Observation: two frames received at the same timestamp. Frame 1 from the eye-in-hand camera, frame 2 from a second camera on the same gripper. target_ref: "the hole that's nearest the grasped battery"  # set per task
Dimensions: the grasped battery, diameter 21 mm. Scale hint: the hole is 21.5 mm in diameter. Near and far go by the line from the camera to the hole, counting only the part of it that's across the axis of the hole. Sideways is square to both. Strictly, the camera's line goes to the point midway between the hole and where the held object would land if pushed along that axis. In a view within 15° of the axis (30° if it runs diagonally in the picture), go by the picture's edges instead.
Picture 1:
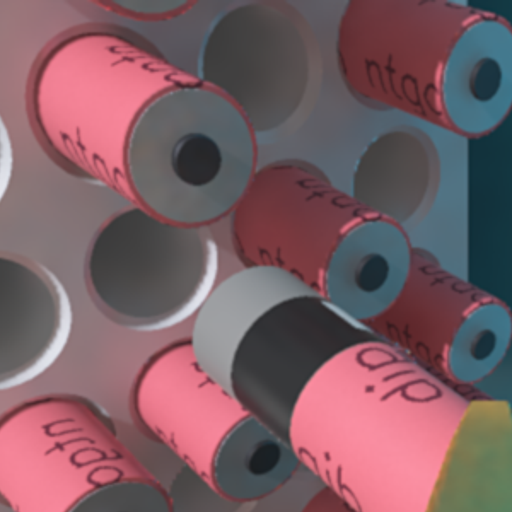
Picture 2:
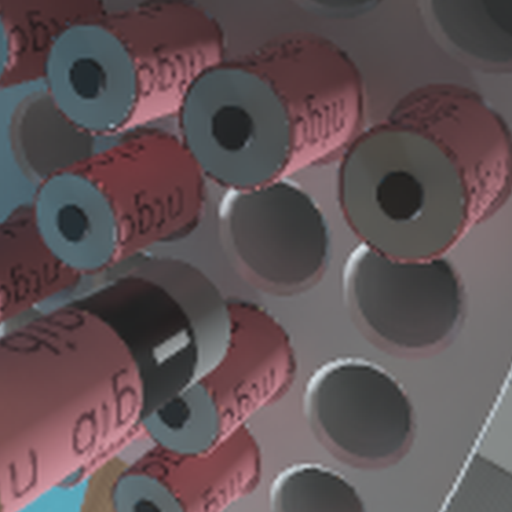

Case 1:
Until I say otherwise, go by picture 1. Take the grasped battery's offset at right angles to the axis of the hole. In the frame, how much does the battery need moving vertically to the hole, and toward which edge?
2.1 mm, toward the bottom edge

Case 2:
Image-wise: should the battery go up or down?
Down

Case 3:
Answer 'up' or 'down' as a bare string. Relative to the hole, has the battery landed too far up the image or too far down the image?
up

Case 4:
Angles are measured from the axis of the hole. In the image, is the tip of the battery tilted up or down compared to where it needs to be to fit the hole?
up

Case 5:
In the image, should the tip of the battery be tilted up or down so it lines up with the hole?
down

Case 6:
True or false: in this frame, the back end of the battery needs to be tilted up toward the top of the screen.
True

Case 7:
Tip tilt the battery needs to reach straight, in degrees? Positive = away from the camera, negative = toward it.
+3°

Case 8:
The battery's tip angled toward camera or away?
toward

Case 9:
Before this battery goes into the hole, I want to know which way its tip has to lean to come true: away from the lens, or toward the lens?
Away from the lens

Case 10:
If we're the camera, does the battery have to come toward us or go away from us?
away from us

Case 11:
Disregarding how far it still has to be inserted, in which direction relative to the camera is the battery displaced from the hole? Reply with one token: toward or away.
toward

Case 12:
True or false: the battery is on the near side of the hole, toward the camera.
True
